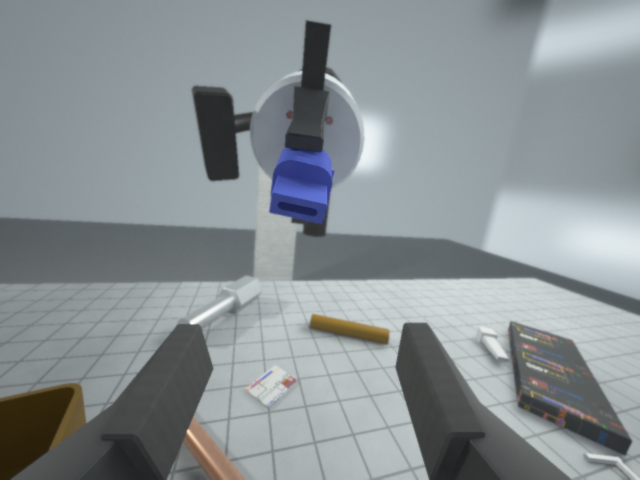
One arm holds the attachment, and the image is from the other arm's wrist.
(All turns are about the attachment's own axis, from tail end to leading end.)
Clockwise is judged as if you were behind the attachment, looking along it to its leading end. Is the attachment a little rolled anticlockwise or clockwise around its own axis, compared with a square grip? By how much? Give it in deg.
6.2 deg anticlockwise
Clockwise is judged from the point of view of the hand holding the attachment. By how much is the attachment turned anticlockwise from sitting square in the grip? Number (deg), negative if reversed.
6.2
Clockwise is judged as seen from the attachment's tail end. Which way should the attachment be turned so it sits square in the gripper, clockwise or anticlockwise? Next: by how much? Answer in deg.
6.2 deg clockwise
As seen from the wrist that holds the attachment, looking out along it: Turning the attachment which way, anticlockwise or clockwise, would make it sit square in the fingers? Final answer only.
clockwise
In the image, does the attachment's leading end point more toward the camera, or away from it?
toward
